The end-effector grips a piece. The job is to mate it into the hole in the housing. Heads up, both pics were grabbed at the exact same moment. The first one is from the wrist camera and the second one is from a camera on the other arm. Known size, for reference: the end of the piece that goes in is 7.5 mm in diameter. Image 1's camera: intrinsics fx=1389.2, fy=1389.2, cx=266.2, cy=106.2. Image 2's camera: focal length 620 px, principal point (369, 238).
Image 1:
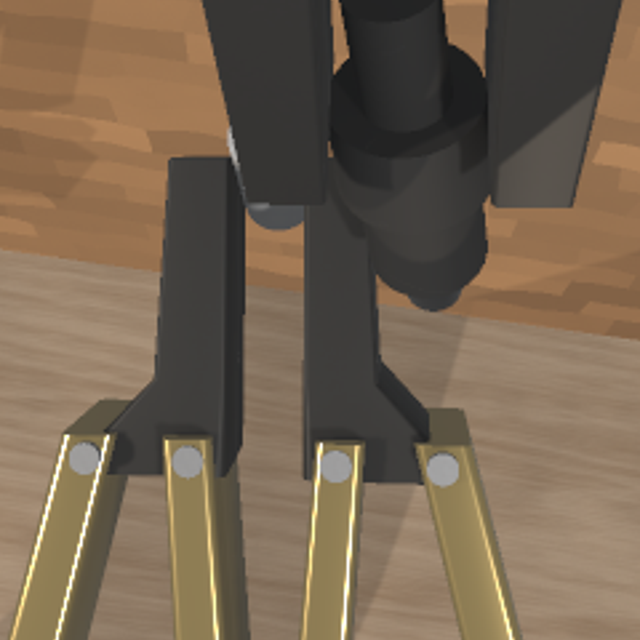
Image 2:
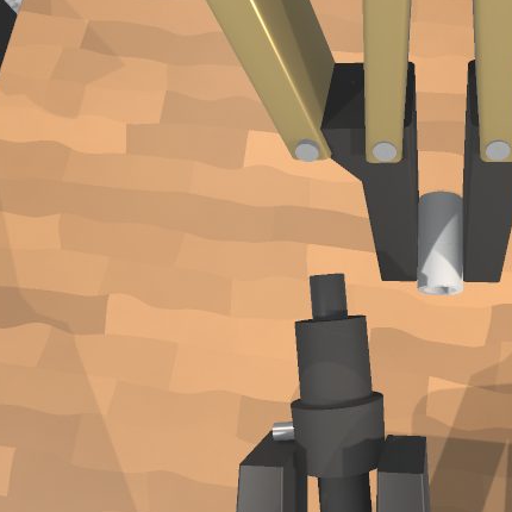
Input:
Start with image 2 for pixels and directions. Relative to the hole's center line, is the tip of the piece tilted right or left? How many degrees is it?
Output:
Left, 7°
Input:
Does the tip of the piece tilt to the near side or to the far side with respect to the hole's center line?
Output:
Near side
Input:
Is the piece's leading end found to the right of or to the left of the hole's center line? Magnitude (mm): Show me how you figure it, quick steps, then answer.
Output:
Tip at (326, 274), hole at (440, 290)
Gap along the axis ≈ 2.5 mm
Pushed straight in, it lands at (327, 263)
Its miss has a component of 113.0 px left
Scale that way ≈ 4.34 px/mm
Offset = 113.0 / 4.34 = 26.0 mm
=> Left, 26.0 mm
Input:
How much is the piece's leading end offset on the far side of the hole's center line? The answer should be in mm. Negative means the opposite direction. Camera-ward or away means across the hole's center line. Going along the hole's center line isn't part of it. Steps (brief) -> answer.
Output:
Image 2: tip at (326, 274), hole at (440, 290)
Image 1: tip at (434, 288), hole at (266, 136)
Let g be the gap along the axis, d the offset away from image 2's camera, and s the offset to the right in image 2
s ≈ -26.0 mm
In image 2 it looks -3.0 mm out along the axis: 0.97 g + 0.23 d + 0.02 s = -3.0
In image 1 it looks -24.8 mm out along the axis: 0.42 g + 0.86 d + 0.29 s = -24.8
Solving: g = 2.5 mm, d = -21.3 mm
=> -21.3
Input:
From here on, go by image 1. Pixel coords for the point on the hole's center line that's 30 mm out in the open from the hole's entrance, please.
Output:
(244, 37)
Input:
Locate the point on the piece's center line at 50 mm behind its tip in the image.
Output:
(395, 31)
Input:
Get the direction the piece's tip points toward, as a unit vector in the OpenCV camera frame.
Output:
[0.17, 0.65, 0.74]
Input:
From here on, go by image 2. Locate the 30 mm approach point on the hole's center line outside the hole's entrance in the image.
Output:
(439, 417)
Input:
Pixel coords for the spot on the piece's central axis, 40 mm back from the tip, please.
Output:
(342, 465)
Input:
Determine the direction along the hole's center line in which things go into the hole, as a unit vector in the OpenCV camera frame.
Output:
[0.04, -0.95, 0.31]
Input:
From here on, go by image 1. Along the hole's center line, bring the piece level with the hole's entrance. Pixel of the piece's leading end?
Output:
(434, 294)
